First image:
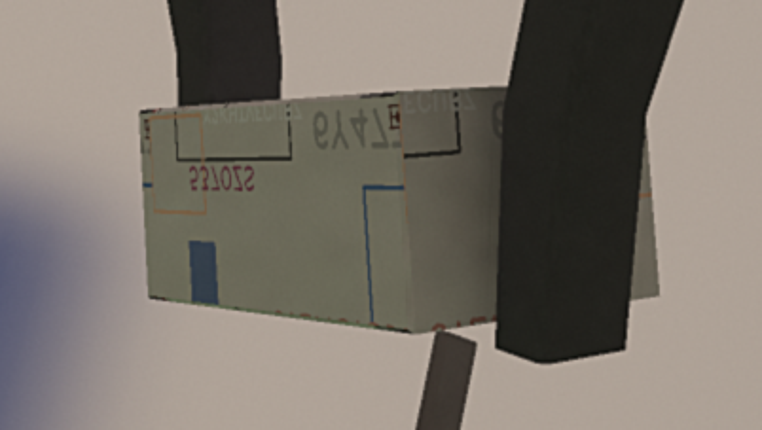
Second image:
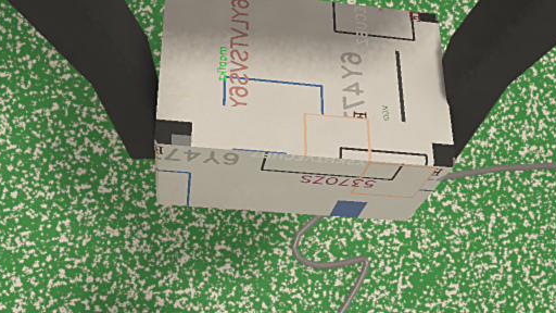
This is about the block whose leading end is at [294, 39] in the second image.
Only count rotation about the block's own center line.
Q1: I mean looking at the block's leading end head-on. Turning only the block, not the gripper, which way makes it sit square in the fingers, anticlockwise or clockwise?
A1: Clockwise
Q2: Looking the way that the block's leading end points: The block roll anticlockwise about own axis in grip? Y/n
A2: No
